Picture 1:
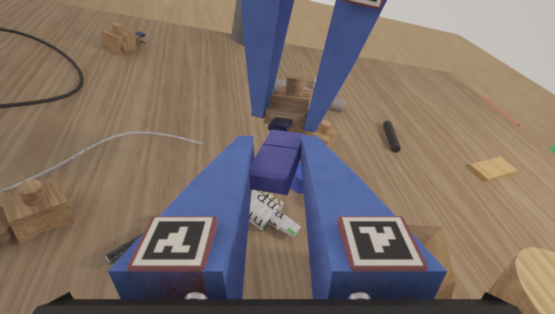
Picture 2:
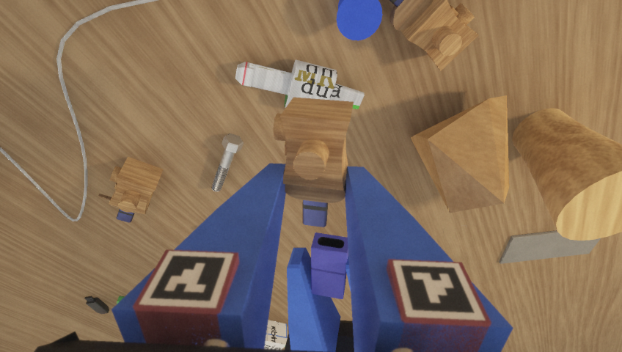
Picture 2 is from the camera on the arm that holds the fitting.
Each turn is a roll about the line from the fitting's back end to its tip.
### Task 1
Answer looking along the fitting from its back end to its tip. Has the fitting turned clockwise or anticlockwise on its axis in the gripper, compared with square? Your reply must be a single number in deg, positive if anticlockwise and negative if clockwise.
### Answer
-8
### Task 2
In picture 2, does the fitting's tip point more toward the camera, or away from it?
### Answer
away
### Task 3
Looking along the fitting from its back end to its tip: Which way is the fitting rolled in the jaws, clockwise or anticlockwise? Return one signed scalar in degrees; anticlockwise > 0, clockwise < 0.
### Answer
-8
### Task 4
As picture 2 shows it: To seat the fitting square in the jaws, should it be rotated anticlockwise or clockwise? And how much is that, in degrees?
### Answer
anticlockwise, 8°
